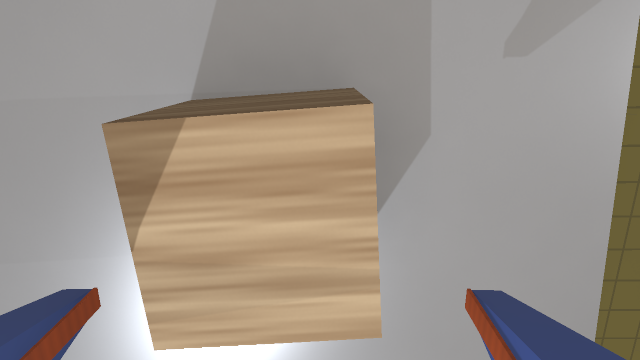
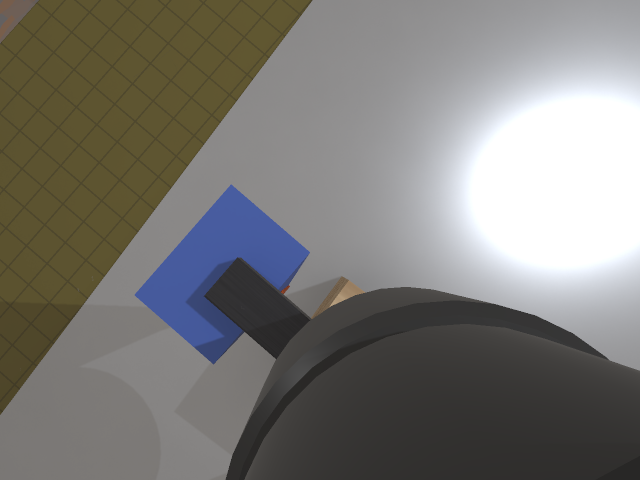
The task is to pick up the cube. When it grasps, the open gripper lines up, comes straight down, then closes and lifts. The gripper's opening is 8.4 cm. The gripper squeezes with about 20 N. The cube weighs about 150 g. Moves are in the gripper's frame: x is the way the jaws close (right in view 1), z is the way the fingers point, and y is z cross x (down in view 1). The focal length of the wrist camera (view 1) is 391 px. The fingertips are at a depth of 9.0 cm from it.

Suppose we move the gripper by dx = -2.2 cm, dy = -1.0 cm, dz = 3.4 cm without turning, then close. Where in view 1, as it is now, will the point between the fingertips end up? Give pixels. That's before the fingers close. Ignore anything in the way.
(222, 204)

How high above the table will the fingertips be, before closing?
3.9 cm

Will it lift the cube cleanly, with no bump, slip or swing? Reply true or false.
false

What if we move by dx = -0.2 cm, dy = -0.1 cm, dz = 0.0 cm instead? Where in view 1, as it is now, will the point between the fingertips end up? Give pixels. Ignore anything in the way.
(273, 293)

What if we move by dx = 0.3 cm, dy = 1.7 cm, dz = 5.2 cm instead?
(306, 257)

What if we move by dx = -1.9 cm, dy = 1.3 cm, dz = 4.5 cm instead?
(242, 255)

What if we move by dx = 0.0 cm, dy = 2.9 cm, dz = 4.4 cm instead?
(297, 296)

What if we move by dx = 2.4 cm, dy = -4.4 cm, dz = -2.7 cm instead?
(430, 122)

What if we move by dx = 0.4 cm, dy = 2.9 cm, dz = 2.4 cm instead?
(305, 334)

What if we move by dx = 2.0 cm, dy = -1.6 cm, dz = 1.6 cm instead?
(364, 209)
